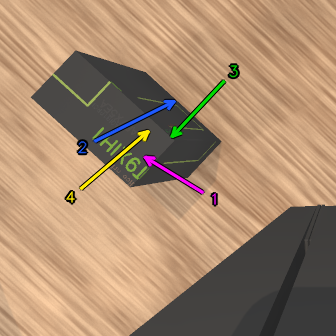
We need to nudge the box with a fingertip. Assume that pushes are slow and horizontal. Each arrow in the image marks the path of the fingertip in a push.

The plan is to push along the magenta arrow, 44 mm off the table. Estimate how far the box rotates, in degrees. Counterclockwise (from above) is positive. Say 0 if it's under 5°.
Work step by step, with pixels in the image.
The push goes from (202, 192) to (145, 157).
In the image, it goes mostly left.
The center of mass is at (139, 122). Projected to the push's height, it's at (132, 121).
The push's line passes below the center of mass.
Pushing left, below the center of mass, turns it clockwise.
Answer: -17
